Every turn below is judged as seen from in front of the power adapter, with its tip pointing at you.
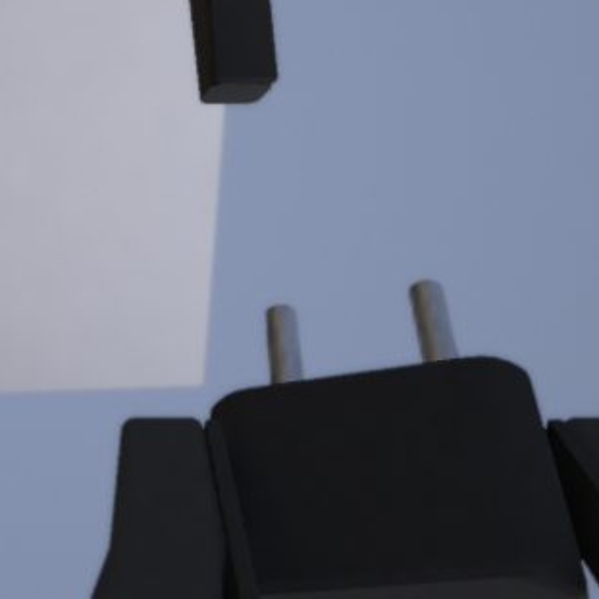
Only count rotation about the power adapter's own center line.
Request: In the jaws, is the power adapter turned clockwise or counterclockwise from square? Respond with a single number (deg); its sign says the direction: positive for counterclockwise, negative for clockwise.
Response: -23

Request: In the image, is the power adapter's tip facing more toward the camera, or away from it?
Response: away
